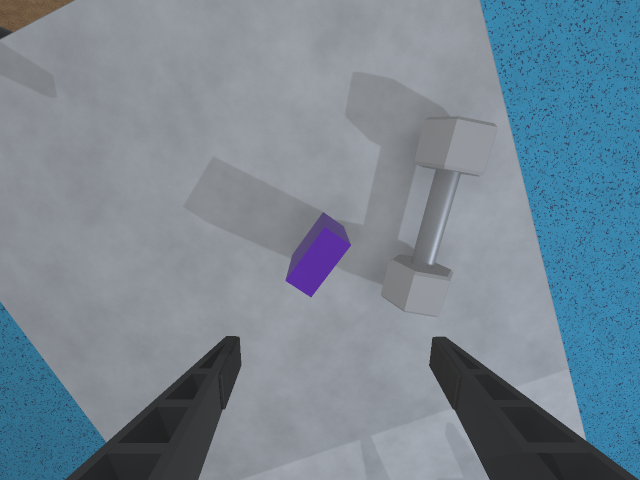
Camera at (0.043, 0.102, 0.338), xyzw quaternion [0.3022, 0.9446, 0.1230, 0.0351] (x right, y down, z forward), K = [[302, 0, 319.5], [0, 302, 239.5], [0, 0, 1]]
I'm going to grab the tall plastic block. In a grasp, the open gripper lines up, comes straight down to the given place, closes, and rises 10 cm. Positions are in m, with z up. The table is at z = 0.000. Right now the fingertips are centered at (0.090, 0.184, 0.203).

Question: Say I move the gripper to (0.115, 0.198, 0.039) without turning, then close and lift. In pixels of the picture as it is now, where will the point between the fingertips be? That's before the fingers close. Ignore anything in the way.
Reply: (314, 277)

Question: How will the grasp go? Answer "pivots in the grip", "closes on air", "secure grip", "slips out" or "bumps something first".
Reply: slips out
